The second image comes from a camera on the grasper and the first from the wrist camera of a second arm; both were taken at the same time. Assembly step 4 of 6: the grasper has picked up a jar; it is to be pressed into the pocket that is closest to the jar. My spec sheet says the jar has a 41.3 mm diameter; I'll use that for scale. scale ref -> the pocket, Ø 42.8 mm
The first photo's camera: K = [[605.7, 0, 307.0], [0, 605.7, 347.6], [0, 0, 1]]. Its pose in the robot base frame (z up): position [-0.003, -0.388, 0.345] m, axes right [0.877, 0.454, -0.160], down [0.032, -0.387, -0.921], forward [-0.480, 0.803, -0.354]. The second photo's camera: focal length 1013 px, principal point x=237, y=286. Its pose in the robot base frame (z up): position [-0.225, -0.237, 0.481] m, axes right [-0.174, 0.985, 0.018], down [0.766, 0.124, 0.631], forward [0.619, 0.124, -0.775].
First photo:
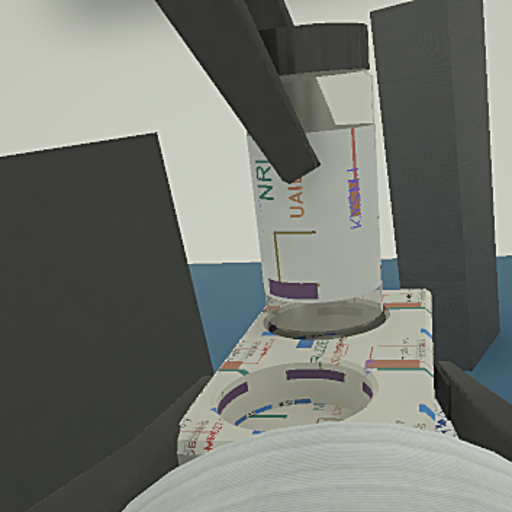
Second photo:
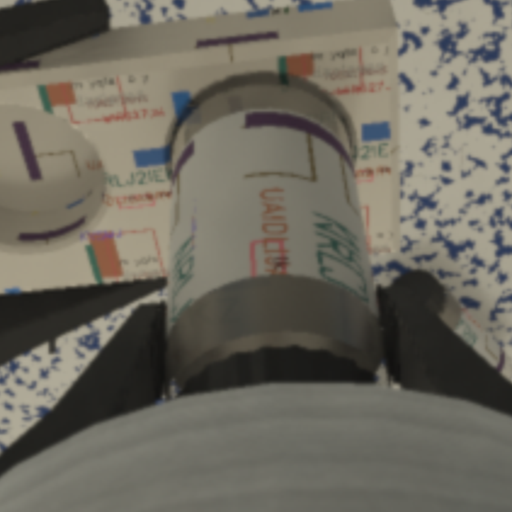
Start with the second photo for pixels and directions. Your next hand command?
It's lined up and straight, so push it straight in.
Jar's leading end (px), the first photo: x=325, y=316
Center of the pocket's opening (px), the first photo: x=326, y=316
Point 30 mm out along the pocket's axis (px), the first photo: x=319, y=233
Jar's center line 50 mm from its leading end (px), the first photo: x=314, y=172
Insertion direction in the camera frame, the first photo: [0.09, 0.92, 0.37]
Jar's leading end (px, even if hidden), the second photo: x=261, y=154
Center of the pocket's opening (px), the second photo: x=260, y=155
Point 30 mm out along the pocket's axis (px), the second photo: x=266, y=238
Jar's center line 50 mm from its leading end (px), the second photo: x=271, y=304
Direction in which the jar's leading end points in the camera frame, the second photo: [-0.03, -0.69, 0.72]
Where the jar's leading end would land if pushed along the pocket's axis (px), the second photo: x=261, y=154
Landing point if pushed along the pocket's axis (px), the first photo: x=325, y=316
